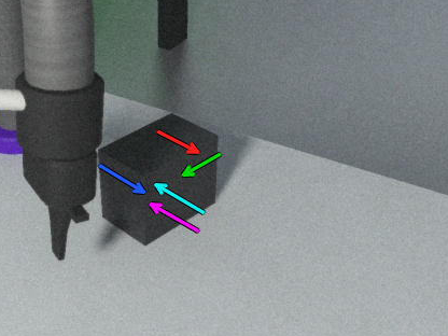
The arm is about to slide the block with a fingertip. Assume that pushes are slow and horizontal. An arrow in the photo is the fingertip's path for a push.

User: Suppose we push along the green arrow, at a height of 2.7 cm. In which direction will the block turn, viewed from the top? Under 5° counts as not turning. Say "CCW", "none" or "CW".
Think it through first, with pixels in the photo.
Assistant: The push goes from [219, 154] to [183, 174].
In the photo, it goes mostly left.
The center of mass is at [158, 177]. Projected to the push's height, it's at [159, 188].
The push's line passes through the center of mass.
Pushing left, through the center of mass, slides it with almost no turn.
Answer: none
